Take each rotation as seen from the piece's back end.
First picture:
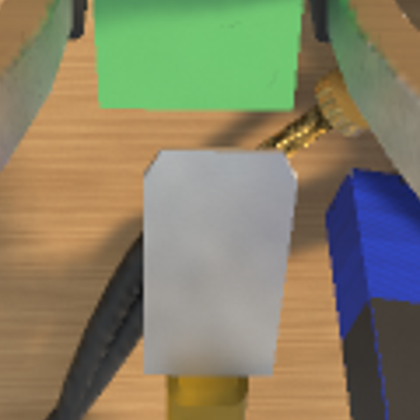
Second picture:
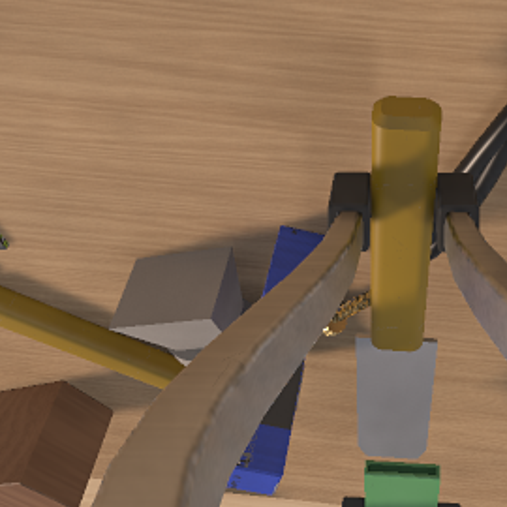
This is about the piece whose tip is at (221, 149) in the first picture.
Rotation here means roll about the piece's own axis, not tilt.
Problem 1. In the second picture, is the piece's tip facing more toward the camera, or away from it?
Away

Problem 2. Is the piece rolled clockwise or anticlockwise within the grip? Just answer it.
Clockwise

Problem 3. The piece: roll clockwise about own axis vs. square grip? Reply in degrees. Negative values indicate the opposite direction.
3
